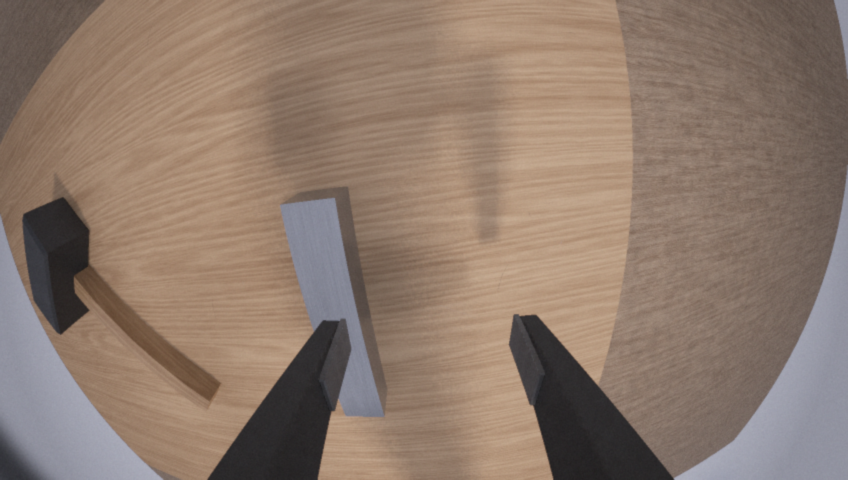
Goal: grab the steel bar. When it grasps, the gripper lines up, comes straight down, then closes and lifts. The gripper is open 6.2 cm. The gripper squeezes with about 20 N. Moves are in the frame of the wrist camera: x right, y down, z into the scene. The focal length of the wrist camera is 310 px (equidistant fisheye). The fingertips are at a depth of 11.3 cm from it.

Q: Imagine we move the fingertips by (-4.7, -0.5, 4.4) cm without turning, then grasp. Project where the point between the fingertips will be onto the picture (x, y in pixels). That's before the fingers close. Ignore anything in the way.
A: (338, 298)

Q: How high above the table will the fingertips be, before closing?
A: 0.7 cm

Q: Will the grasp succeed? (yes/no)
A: yes
